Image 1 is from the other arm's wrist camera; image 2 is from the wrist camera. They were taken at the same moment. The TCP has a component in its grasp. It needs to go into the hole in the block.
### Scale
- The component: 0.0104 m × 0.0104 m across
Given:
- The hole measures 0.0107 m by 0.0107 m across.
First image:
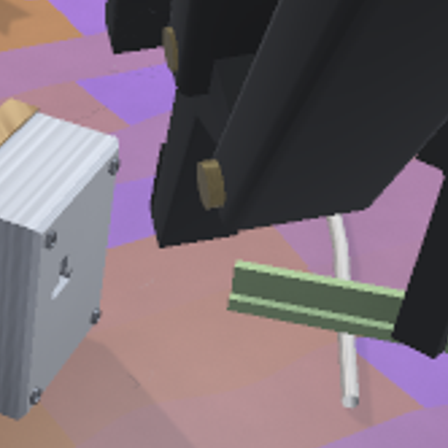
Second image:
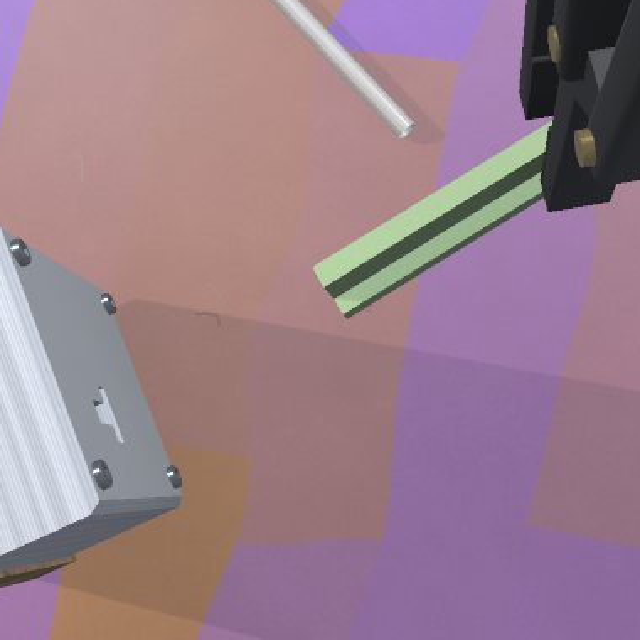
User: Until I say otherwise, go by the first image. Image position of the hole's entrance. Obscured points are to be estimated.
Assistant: (63, 273)
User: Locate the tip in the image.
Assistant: (233, 282)
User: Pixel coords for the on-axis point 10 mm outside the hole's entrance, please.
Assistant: (97, 286)
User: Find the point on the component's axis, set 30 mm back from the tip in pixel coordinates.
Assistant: (357, 305)
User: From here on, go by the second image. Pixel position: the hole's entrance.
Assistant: (105, 413)
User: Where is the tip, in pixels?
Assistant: (325, 286)
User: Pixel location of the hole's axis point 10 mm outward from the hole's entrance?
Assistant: (159, 389)
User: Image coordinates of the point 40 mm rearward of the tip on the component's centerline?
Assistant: (525, 163)
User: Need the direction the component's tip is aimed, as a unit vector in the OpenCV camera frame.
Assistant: [-0.85, 0.52, -0.08]
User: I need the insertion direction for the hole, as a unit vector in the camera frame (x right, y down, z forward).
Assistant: [-0.91, 0.39, -0.14]
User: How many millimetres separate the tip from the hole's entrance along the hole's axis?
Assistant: 43.9 mm
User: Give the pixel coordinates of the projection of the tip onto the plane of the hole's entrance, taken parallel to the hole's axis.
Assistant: (76, 394)
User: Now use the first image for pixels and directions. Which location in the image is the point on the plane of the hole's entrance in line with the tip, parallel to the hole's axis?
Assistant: (71, 226)
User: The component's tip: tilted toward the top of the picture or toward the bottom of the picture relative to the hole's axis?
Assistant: Down
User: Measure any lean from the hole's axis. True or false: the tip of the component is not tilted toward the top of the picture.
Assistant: True
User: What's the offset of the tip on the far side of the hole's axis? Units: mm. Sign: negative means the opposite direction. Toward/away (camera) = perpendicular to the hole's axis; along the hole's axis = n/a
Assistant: -6.6
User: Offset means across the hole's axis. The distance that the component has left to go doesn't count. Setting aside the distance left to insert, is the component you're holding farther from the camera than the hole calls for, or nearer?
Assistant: Nearer
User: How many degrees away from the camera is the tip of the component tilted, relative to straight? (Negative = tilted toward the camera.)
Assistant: -3°
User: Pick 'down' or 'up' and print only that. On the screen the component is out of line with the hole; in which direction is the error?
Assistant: up
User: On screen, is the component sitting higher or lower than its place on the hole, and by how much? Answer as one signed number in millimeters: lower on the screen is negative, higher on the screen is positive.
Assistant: +12.2 mm
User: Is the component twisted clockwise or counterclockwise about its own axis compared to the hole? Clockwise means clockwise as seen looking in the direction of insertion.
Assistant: Clockwise
